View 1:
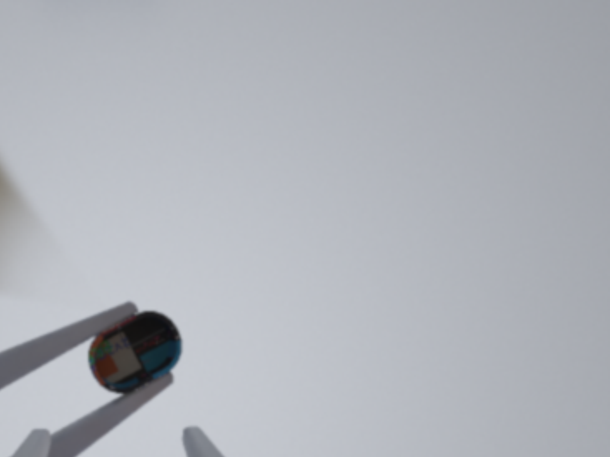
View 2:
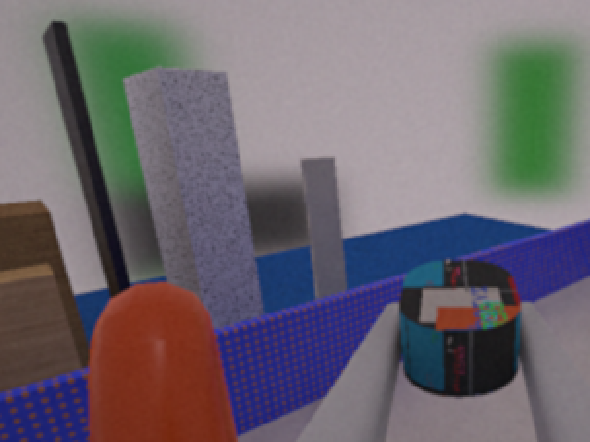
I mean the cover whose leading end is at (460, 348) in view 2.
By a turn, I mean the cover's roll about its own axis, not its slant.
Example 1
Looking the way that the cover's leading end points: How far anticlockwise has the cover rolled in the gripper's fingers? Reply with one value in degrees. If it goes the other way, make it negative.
+1
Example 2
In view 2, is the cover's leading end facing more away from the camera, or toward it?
away
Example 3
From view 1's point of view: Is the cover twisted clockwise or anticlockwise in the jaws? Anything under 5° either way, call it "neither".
neither
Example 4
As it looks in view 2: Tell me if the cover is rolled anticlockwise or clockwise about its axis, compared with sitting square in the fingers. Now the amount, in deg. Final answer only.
anticlockwise, 1°
